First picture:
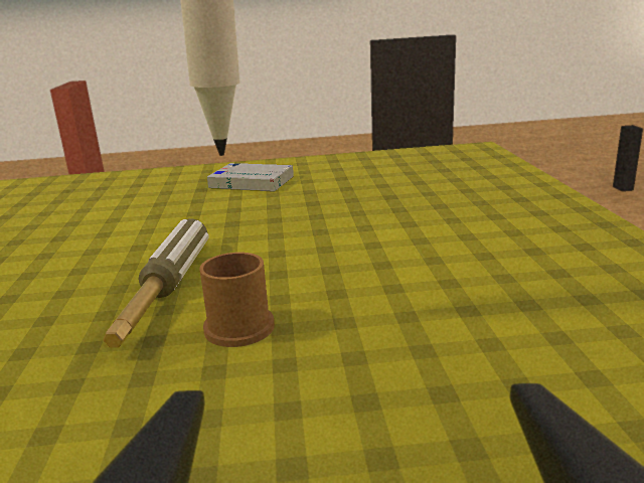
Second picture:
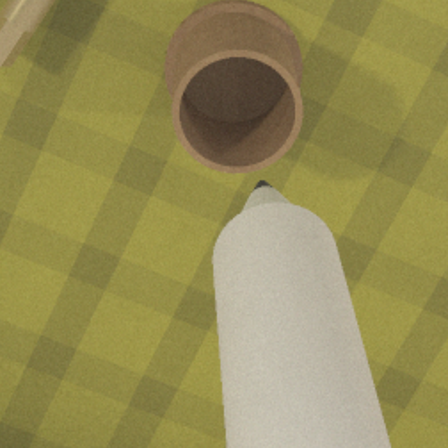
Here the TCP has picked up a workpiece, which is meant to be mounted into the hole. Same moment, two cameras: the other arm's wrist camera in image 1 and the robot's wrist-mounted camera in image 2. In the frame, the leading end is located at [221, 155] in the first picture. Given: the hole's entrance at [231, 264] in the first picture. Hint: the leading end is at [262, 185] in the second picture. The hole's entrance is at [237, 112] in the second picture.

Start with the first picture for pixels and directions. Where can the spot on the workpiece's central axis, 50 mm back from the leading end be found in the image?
[208, 17]
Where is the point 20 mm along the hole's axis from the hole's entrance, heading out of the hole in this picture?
[226, 219]
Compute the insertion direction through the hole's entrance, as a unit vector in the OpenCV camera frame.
[0.06, 0.92, 0.38]
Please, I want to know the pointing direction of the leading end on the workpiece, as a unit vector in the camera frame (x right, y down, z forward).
[0.03, 0.93, 0.38]
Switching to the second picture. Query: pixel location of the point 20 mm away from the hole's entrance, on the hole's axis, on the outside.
[240, 150]
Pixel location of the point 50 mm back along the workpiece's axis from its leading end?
[288, 339]
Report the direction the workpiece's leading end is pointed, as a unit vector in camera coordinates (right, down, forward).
[-0.05, -0.41, 0.91]
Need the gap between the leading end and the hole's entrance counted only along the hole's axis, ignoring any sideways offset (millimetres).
44.8 mm
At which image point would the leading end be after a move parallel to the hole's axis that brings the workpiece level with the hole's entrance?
[251, 95]
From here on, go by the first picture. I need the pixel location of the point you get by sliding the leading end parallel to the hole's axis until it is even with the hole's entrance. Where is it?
[234, 260]
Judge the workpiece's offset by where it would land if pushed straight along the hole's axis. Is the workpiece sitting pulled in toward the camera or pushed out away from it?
Pushed out away from the camera, 4.4 mm.
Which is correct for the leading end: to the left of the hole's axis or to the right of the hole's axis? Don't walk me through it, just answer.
right
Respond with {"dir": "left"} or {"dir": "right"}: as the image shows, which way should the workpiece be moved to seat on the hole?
{"dir": "left"}
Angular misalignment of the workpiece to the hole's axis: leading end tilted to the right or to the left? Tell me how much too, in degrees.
left, 1 deg
